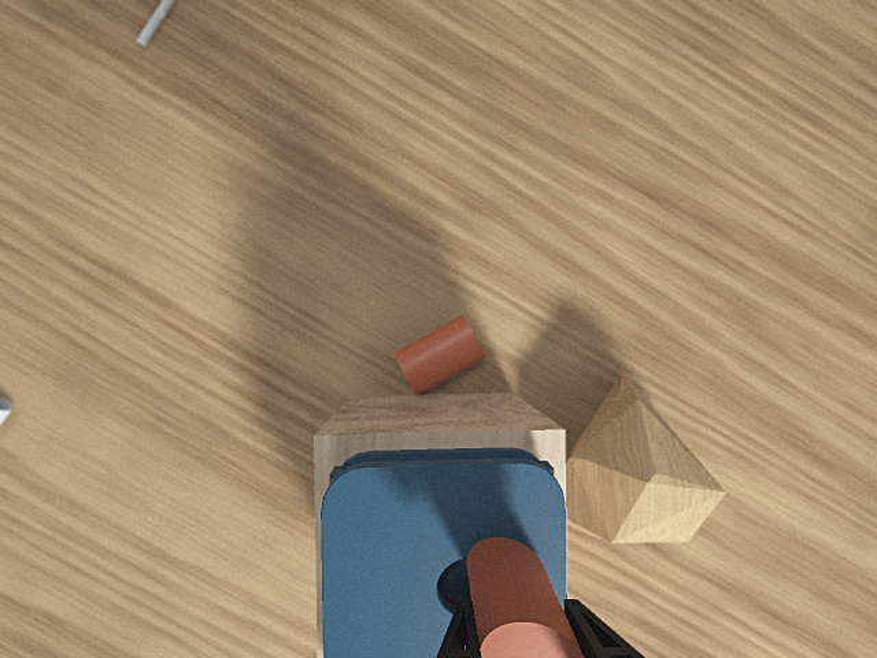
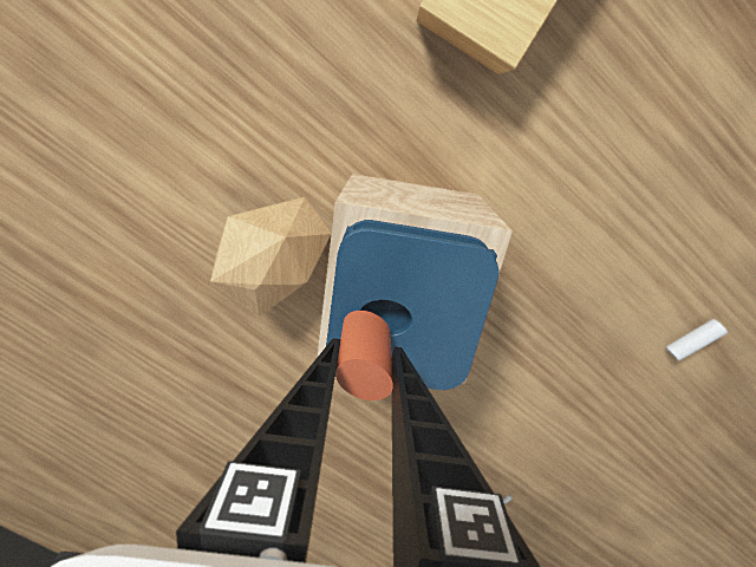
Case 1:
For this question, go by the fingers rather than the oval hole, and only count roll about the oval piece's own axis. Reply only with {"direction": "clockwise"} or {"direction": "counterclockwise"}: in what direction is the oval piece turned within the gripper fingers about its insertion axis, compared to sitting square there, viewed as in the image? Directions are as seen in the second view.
{"direction": "clockwise"}
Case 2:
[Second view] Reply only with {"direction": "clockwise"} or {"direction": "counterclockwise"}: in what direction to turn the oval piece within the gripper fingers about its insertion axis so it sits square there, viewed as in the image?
{"direction": "counterclockwise"}
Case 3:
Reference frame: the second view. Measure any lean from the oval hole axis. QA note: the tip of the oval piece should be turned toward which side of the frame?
Right
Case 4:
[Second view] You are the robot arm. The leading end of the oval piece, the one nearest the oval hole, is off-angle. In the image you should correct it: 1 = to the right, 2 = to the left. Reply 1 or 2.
1
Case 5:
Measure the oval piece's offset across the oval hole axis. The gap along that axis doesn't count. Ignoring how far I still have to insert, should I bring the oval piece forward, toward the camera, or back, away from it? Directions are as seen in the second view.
I should bring it forward.
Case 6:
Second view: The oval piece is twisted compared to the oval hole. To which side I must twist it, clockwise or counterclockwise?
Counterclockwise
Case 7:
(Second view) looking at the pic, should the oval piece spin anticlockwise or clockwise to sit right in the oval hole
anticlockwise
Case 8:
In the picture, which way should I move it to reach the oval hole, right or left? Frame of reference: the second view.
right
